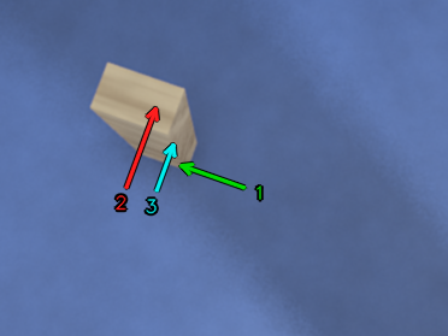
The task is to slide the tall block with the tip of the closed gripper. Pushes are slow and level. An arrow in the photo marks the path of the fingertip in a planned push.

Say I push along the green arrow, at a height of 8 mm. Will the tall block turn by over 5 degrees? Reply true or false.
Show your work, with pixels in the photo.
The push goes from [244, 187] to [181, 165].
In the photo, it goes mostly left.
The center of mass is at [157, 129]. Projected to the push's height, it's at [167, 146].
The push's line passes below the center of mass.
Pushing left, below the center of mass, turns it clockwise.
Answer: true
